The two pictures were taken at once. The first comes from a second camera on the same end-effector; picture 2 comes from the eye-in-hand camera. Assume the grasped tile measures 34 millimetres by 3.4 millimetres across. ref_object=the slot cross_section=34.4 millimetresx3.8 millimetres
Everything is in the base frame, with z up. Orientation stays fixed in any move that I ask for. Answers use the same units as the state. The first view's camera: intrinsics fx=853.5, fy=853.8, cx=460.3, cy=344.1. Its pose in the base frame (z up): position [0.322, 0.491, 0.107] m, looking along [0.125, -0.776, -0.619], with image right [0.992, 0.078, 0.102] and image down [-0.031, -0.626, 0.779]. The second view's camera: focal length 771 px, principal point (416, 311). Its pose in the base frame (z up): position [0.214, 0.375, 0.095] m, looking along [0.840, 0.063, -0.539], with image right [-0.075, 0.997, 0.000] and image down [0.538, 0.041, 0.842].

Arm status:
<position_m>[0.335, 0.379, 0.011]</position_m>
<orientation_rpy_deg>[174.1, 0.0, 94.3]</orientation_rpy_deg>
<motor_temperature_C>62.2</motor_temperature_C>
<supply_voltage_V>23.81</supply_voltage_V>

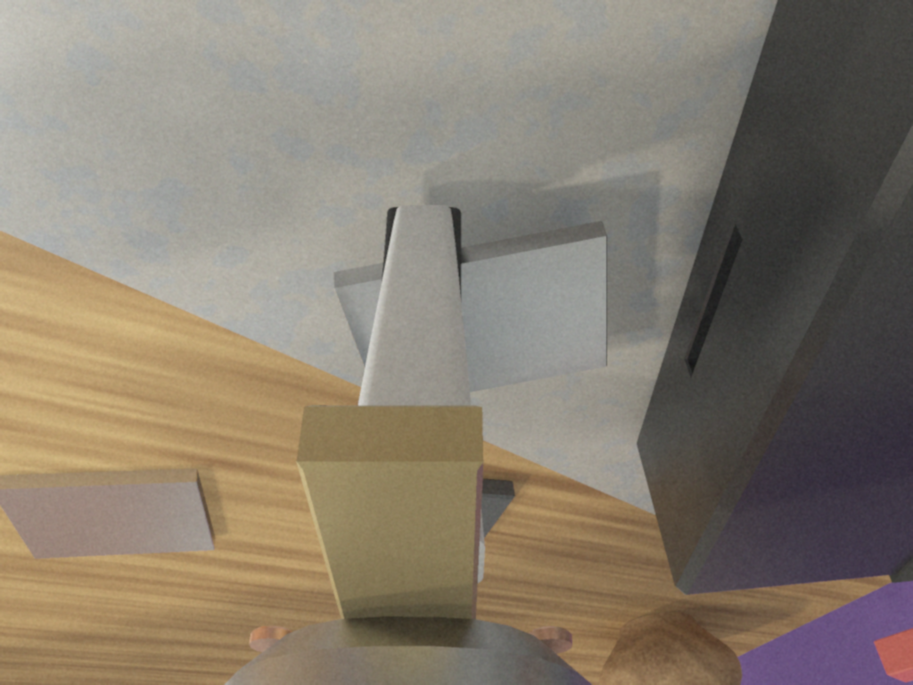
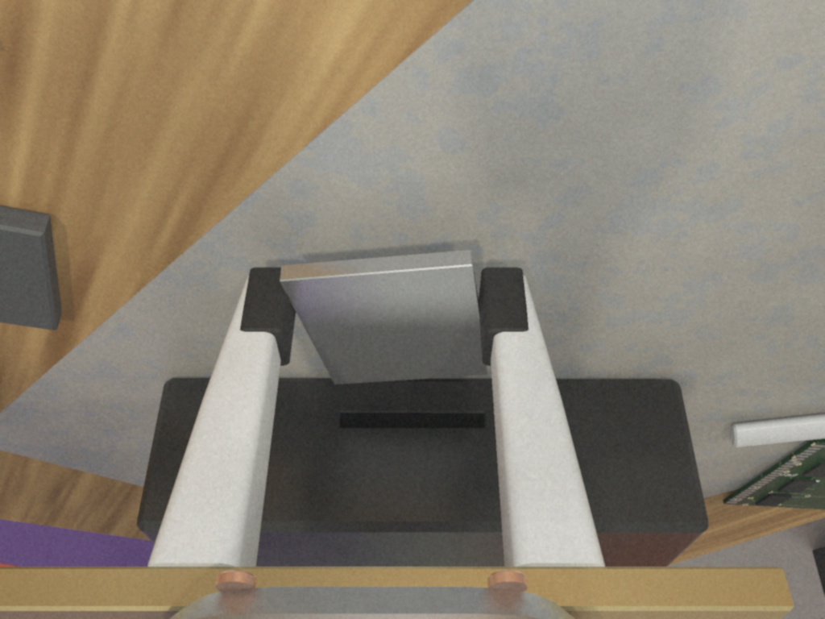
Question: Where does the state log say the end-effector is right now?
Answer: [0.335, 0.379, 0.011]
